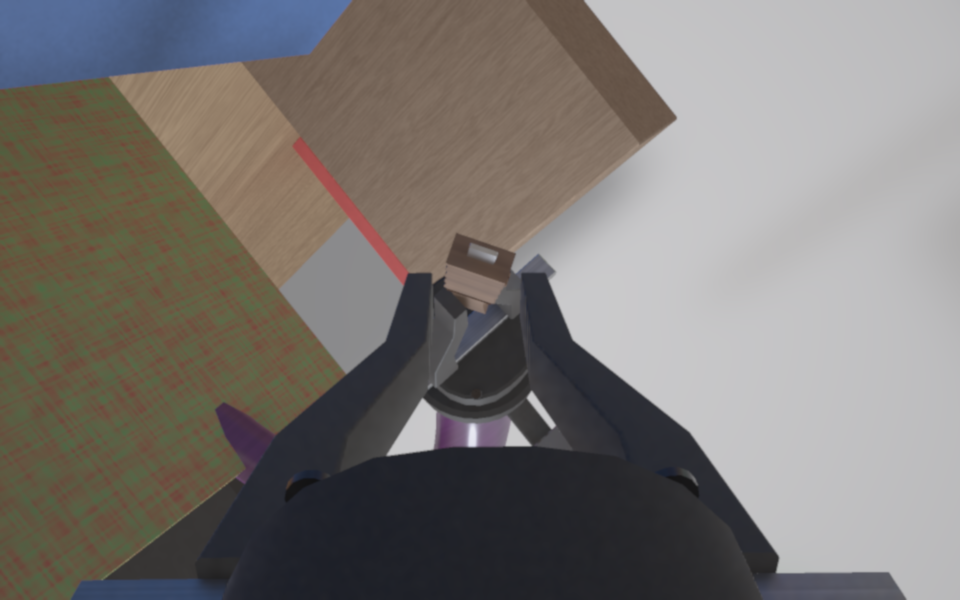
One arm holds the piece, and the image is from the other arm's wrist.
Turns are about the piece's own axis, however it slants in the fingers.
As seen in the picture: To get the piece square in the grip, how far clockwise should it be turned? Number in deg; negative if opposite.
29
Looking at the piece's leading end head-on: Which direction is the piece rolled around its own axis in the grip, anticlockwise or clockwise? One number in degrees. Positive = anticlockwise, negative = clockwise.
29
